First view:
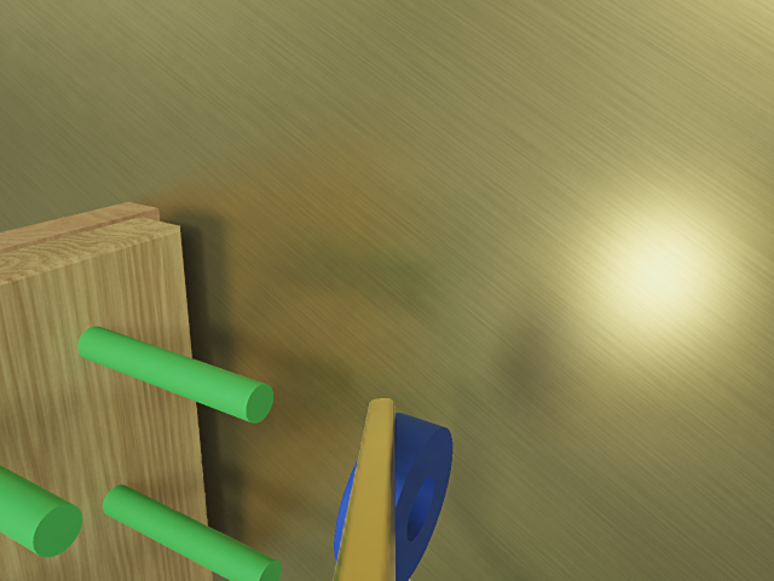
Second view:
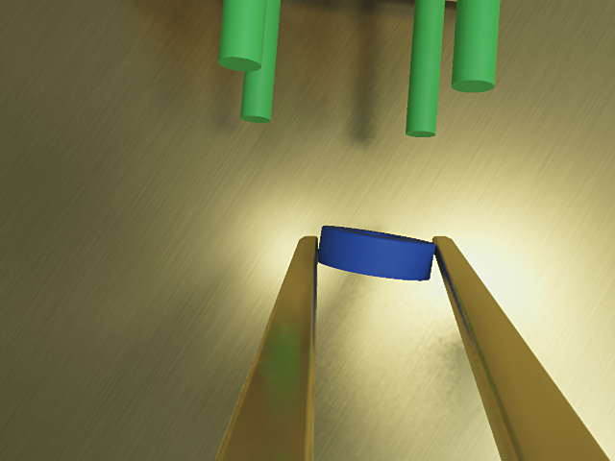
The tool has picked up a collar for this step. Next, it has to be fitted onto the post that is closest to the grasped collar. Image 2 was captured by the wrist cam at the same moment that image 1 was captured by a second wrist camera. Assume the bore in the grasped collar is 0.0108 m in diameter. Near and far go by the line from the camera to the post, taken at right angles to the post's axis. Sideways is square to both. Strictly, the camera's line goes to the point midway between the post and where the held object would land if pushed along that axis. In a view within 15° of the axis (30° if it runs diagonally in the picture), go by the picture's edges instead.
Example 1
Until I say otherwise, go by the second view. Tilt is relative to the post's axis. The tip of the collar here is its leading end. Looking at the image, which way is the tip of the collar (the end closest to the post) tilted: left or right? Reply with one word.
right
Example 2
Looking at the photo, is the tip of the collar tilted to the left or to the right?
To the right.
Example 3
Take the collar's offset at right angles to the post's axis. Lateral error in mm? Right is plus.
-8.4 mm
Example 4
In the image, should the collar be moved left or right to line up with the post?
Right
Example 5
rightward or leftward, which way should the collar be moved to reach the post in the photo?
rightward
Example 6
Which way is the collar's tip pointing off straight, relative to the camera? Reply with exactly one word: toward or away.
toward
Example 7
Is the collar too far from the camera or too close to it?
Too close to the camera, by 2.0 mm.
